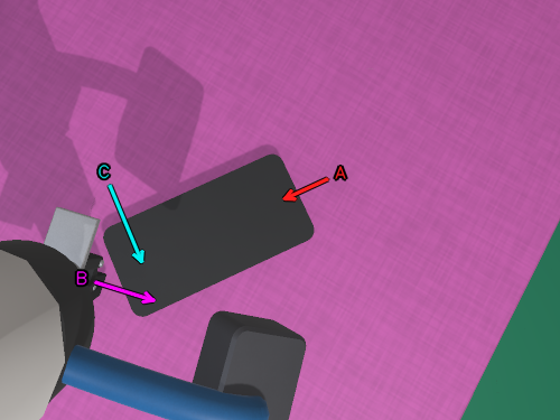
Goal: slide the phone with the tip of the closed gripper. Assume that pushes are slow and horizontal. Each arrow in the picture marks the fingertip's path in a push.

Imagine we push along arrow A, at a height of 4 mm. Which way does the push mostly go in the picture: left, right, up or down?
left

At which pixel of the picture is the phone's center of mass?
(209, 233)

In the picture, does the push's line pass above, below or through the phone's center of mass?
Through it

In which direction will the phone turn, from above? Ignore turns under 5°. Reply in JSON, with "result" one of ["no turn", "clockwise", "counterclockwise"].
{"result": "no turn"}
